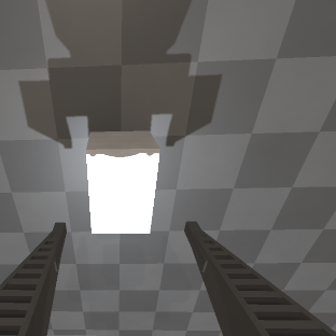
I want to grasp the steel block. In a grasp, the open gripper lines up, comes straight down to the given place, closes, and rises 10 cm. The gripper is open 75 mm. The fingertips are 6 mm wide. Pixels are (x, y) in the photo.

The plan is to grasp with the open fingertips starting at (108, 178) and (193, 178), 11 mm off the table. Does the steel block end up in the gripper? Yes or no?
No
